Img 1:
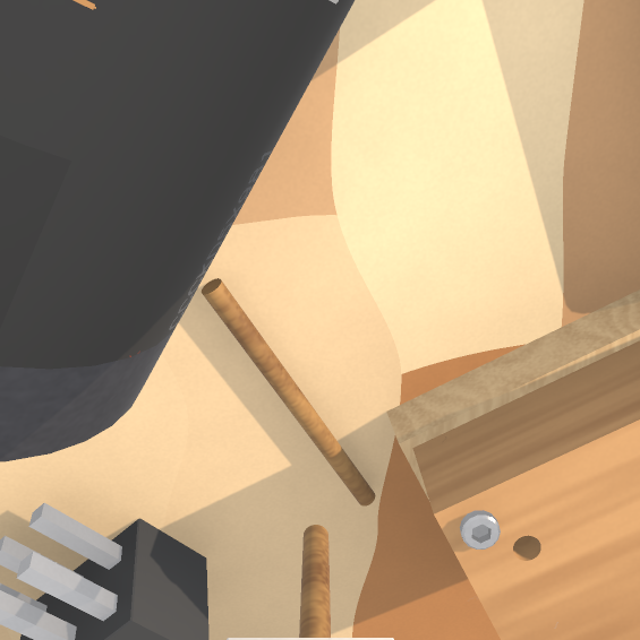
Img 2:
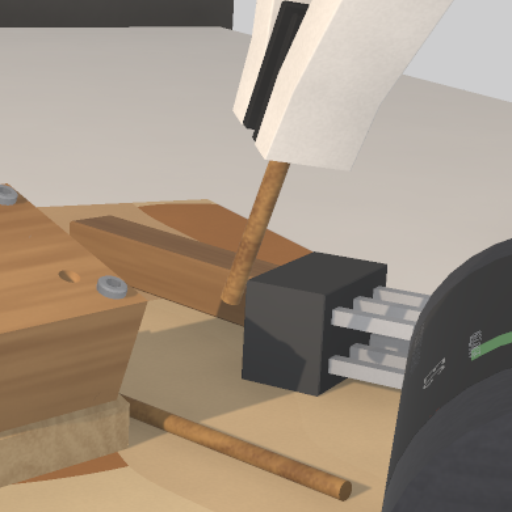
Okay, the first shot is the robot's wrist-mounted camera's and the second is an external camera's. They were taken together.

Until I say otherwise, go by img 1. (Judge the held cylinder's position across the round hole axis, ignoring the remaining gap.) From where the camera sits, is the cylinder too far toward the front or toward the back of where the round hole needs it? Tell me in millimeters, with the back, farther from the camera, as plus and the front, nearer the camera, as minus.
-11 mm
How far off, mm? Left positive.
33 mm
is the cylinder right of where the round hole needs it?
no
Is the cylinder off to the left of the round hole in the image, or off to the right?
It's off to the left.
